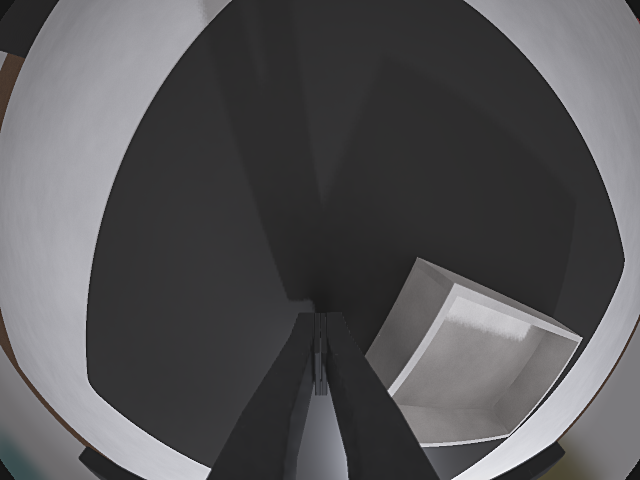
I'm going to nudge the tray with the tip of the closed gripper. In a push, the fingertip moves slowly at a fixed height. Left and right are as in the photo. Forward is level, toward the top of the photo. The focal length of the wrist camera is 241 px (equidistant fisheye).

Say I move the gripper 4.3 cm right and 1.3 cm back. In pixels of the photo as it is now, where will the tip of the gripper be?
(403, 350)

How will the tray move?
It slides along with almost no turn.

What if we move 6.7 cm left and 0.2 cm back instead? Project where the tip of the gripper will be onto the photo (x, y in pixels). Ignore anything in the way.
(191, 328)
